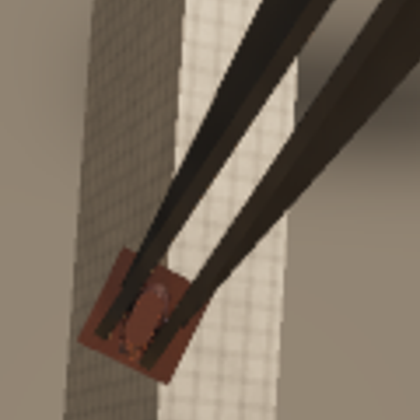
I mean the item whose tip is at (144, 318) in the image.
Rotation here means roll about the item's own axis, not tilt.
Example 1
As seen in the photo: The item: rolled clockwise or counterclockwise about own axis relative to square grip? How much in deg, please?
counterclockwise, 8°

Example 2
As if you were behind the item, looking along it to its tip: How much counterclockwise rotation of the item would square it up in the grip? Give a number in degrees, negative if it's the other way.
+8

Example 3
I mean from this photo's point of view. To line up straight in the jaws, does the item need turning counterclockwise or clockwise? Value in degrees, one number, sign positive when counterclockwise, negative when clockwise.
-8
